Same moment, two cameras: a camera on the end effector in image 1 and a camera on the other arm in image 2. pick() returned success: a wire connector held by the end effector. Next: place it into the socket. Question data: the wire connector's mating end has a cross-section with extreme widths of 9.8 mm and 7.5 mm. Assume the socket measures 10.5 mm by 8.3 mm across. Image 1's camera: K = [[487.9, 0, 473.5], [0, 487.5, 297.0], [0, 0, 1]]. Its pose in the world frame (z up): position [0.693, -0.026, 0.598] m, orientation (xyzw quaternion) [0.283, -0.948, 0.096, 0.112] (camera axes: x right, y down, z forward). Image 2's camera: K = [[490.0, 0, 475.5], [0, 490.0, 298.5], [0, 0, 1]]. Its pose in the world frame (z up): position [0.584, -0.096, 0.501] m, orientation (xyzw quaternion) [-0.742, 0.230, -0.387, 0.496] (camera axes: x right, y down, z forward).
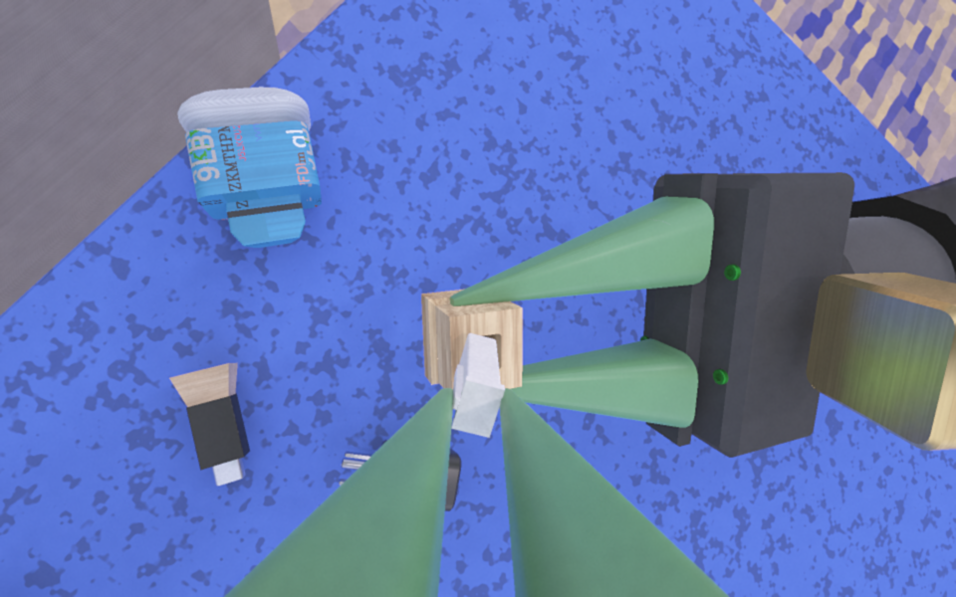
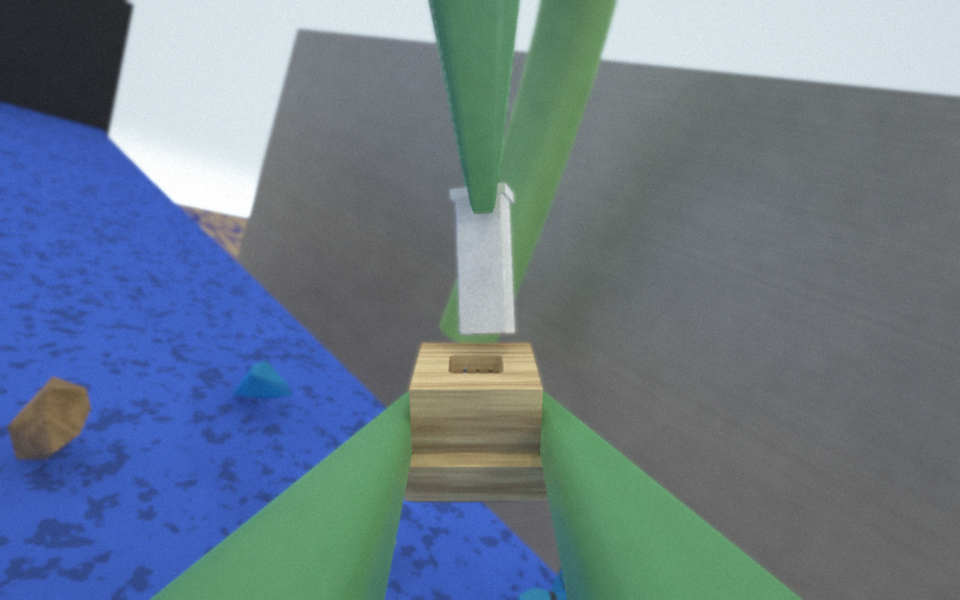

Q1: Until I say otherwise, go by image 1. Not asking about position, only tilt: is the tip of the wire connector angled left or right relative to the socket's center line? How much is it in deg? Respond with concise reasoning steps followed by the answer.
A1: Tip at (477, 352)
20 mm back along its center line: (477, 388)
If it were straight, that would be at (511, 382)
The difference has a component of 31.0 px left
At about 4.19 px/mm, that's 31.0 / 4.19 = 7.4 mm
Its tail end leans asin(7.4 / 20) = 22° that way, so its tip points right
Final answer: right, 22°

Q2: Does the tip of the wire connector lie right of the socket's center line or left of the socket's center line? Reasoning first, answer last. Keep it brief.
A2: Tip at (477, 352), socket at (487, 353)
Gap along the axis ≈ 4.3 mm
Pushed straight in, it lands at (471, 347)
Its miss has a component of 16.4 px left
Scale that way ≈ 3.47 px/mm
Offset = 16.4 / 3.47 = 4.7 mm
Final answer: left

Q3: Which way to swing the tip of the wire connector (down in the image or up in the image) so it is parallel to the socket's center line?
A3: down

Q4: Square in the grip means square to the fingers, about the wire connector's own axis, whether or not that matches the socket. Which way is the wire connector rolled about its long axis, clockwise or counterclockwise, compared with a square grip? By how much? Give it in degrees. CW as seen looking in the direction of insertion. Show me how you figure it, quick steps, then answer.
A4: Across its tip, its midline runs from (463, 349) to (491, 356)
Square in the fingers, that would run from (463, 352) to (491, 352)
So it's rolled about 16° clockwise
Final answer: clockwise, 16°

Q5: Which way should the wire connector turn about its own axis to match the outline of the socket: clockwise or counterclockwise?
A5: counterclockwise

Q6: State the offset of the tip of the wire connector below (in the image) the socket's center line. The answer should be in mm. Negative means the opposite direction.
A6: -2.3
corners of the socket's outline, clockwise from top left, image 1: (473, 337), (501, 333), (501, 369), (473, 373)
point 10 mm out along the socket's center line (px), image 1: (503, 366)
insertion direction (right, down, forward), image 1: [-0.37, -0.22, 0.90]
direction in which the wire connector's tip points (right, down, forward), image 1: [0.00, -0.28, 0.96]
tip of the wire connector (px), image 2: (487, 334)
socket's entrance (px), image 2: (475, 363)
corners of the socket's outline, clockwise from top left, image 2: (449, 355), (502, 355), (504, 373), (447, 373)
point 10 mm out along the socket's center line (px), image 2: (475, 315)
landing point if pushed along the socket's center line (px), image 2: (487, 354)

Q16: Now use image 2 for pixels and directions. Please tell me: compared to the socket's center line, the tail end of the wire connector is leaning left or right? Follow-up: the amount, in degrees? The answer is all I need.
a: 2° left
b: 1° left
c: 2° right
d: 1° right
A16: a

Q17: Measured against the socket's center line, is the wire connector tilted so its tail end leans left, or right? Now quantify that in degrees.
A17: left, 2°
